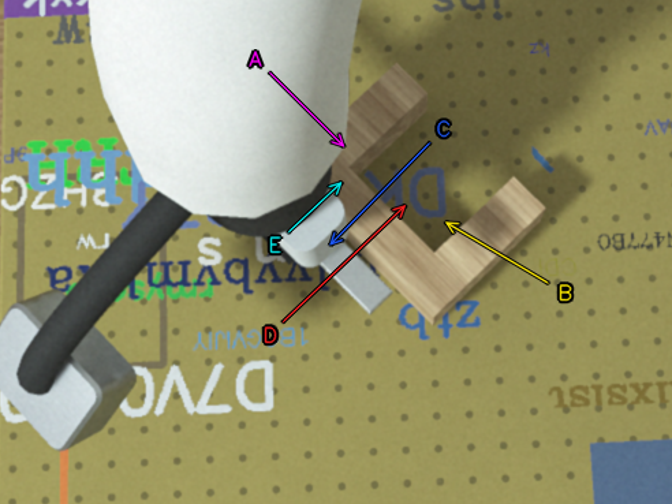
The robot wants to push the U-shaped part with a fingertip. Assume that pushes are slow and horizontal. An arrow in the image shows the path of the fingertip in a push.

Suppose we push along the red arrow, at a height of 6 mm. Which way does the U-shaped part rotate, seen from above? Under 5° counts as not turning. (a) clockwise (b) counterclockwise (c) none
c
